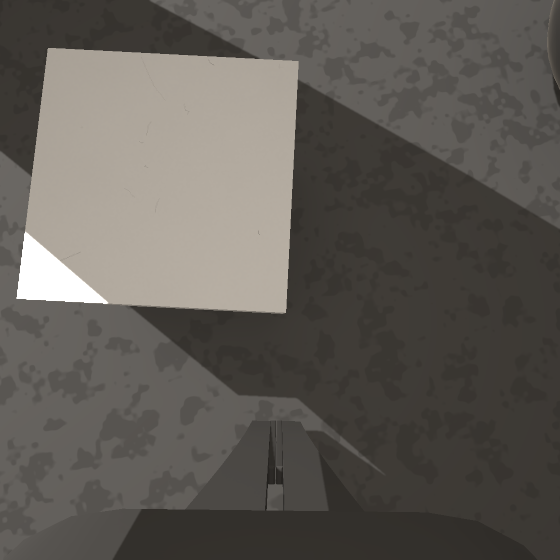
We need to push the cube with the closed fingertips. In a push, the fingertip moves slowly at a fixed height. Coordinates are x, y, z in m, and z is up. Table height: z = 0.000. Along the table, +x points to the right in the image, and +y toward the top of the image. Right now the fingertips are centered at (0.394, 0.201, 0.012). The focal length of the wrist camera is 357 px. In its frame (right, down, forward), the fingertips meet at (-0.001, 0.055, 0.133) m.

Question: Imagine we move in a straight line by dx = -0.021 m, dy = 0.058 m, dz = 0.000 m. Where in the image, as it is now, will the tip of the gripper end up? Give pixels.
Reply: (222, 272)

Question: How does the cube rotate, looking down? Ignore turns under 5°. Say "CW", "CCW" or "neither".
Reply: neither
